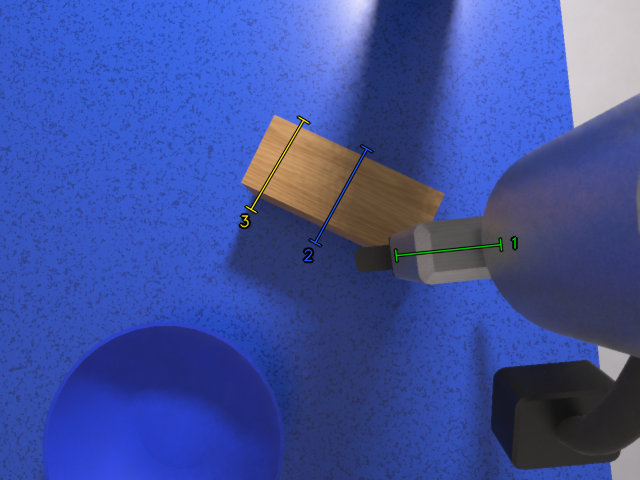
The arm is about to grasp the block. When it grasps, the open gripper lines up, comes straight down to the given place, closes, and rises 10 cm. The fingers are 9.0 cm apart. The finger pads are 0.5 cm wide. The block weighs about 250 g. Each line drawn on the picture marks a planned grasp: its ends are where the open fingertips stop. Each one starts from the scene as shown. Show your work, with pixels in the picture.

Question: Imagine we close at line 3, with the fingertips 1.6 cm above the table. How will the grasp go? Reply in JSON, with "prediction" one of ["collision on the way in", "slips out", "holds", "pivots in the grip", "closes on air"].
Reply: Open fingertips: (251, 209) and (303, 120)
Way in: clear.
The fingers overlap it by 3.3 cm from their tips.
Width at the pads: 5.8 cm
Once gripped, the pads press on it head-on.
Weight: about 250 g
Center of mass: (341, 194), 6.1 cm horizontally from the middle of where it's gripped
The pads can hold that.
Answer: {"prediction": "holds"}

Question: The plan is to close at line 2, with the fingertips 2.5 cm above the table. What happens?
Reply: Open fingertips: (315, 242) and (366, 148)
Way in: clear.
The fingers overlap it by 2.4 cm from their tips.
Width at the pads: 5.8 cm
Once gripped, the pads press on it head-on.
Weight: about 250 g
Center of mass: (341, 194), 0.1 cm horizontally from the middle of where it's gripped
The pads can hold that.
Answer: It's held firmly, and lifts cleanly.
